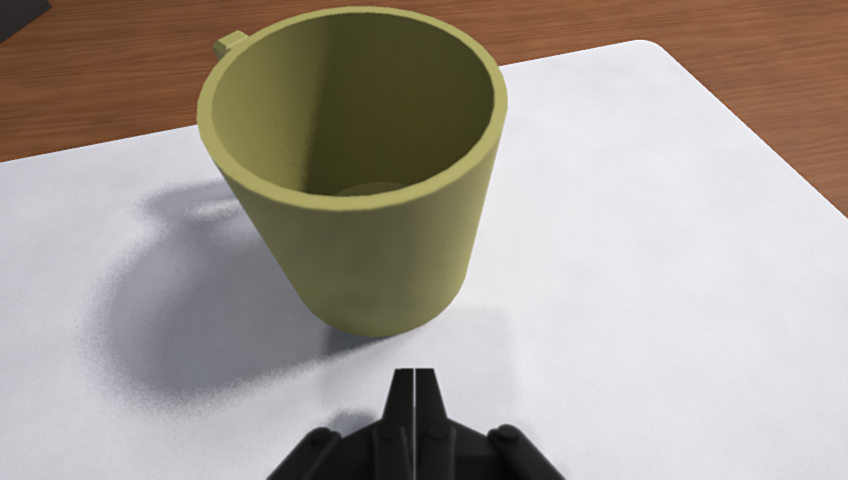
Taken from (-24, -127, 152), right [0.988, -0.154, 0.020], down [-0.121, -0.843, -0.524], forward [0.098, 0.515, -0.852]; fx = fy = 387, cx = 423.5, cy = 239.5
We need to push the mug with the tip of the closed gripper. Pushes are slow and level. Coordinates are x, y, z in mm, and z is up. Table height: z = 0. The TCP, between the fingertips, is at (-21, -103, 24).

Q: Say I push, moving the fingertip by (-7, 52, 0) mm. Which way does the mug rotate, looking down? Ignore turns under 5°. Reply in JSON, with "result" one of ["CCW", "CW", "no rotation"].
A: {"result": "no rotation"}
